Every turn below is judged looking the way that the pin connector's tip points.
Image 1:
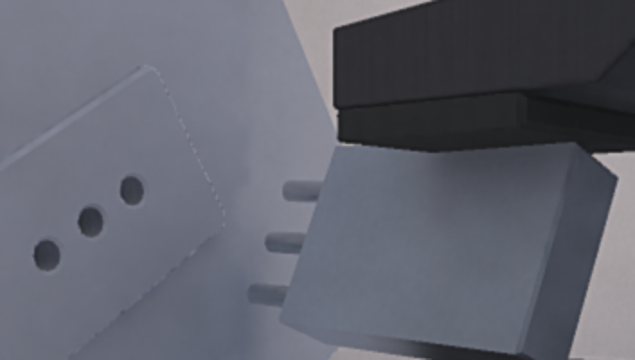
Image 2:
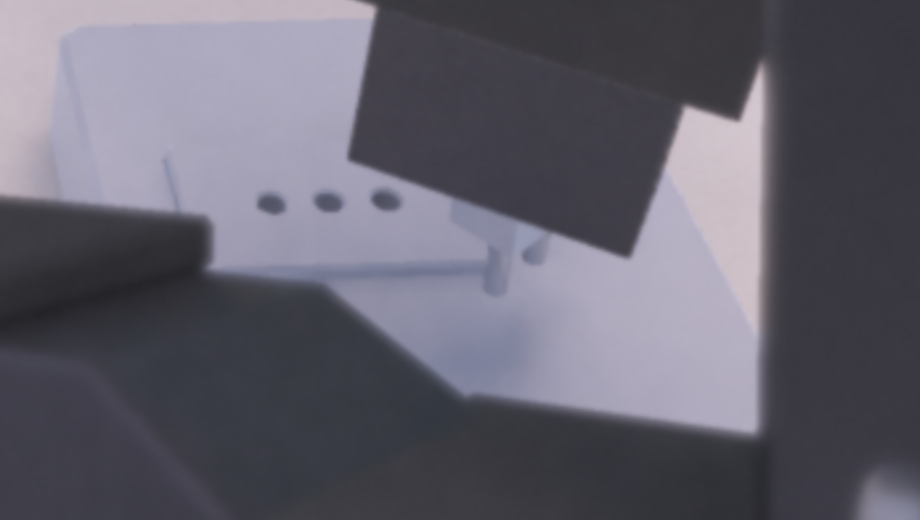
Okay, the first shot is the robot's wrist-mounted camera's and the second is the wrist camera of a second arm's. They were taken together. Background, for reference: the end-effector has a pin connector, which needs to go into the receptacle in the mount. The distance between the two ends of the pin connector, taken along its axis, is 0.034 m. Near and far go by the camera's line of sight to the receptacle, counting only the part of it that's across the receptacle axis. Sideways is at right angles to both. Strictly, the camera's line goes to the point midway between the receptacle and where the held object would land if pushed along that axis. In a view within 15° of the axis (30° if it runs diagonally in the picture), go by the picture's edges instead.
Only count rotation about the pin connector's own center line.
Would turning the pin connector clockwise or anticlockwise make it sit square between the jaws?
anticlockwise
